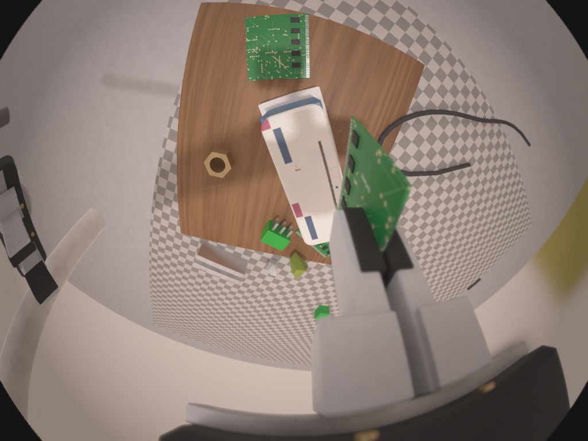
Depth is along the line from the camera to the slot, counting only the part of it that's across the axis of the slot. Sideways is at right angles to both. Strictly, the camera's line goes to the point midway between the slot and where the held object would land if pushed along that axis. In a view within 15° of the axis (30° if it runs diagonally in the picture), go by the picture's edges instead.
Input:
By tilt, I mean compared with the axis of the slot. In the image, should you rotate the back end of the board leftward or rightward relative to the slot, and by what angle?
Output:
Rightward, 3°
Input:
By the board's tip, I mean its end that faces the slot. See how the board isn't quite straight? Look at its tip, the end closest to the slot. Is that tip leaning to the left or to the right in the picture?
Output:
Right
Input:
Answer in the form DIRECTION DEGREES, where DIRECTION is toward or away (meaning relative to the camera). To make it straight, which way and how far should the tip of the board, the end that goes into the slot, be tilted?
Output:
away 6
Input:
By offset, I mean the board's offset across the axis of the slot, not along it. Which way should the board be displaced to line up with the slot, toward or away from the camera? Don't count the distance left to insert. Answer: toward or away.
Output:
away
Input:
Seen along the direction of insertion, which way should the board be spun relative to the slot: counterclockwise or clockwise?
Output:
It should be spun counterclockwise.
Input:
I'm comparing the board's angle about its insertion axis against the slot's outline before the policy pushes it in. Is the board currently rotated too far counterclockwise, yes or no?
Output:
No.
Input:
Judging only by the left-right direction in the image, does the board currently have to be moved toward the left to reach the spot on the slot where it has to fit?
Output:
Yes
